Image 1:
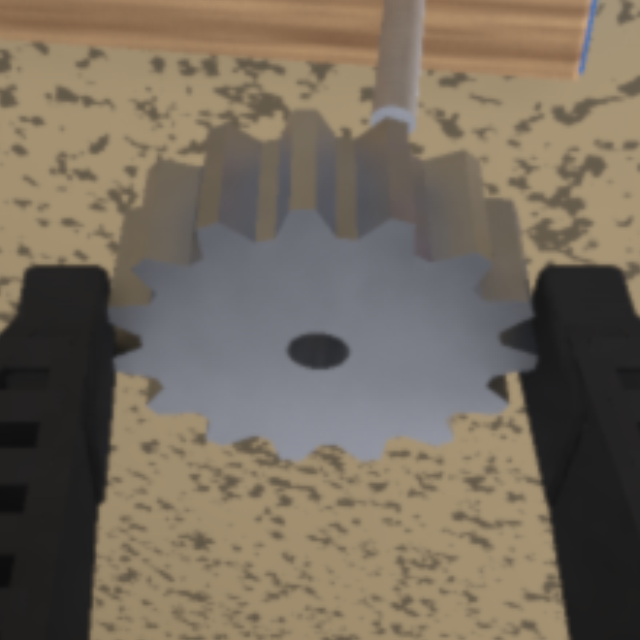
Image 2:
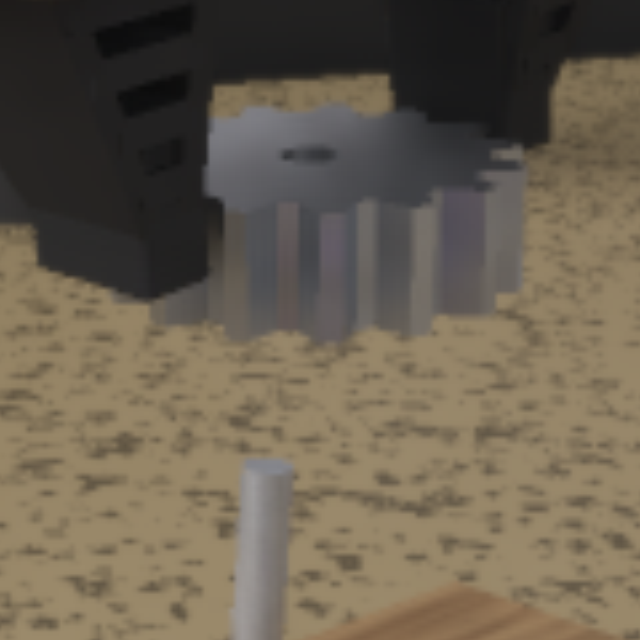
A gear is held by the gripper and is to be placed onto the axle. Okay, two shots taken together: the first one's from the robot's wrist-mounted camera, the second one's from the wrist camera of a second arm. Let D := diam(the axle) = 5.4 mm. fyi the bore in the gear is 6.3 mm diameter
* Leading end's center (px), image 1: (319, 250)
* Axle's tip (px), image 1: (393, 122)
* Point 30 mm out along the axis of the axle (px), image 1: (372, 338)
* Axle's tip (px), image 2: (268, 465)
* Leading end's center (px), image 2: (311, 274)
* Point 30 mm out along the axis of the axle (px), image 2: (286, 175)
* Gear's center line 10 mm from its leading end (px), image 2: (311, 179)
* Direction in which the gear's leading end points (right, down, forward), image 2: [0.02, 0.93, 0.37]
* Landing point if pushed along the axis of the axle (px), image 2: (299, 450)
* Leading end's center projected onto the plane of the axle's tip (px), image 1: (337, 126)

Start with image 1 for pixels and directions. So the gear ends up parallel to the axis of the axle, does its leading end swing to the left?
No

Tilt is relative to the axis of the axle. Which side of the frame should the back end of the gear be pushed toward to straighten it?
Left

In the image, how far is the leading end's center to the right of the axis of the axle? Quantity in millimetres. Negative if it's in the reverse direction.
-7

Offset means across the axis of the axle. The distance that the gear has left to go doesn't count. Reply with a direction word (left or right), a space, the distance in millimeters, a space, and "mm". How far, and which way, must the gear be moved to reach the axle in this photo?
right 7 mm

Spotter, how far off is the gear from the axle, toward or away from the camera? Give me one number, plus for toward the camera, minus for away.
-2 mm

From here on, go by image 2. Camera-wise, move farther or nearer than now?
Nearer

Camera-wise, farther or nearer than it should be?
Farther

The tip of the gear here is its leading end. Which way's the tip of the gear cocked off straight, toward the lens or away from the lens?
Away

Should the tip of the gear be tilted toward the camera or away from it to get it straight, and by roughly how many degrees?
Toward the camera, 5.0°

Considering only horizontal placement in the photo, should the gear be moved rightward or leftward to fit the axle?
It should be moved leftward.

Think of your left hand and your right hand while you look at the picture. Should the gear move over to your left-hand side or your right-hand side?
It should move over to the left-hand side.
